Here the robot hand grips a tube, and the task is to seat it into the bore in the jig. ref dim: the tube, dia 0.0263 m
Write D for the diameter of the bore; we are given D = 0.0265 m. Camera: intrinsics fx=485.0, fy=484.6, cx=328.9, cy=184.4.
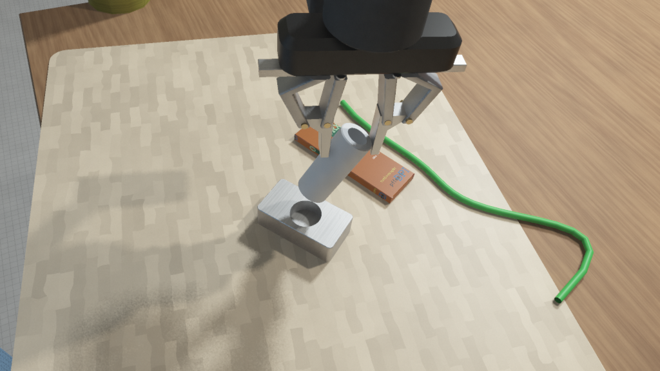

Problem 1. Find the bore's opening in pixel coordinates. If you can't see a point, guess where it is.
[305, 213]
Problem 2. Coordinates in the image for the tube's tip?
[312, 189]
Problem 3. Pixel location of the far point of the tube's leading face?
[313, 177]
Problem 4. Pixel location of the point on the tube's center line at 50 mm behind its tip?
[346, 149]
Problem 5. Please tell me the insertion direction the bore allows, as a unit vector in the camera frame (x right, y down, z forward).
[-0.09, 0.61, 0.78]
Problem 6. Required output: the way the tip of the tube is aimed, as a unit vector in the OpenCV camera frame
[-0.51, 0.59, 0.63]
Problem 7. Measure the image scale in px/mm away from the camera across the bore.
1.0
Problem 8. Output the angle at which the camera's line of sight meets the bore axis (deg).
35°
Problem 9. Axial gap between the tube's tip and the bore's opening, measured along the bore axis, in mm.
26 mm
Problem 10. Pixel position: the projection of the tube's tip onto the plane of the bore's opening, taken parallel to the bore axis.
[310, 208]
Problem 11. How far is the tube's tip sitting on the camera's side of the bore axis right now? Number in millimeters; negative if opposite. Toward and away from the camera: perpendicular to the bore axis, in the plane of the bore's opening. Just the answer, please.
-6
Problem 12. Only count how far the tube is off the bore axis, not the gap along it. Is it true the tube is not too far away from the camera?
No
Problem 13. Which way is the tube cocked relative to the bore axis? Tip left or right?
left
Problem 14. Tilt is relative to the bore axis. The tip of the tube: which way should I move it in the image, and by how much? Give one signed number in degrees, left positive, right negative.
-25°
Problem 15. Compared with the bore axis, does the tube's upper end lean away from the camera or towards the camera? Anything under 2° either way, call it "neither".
away
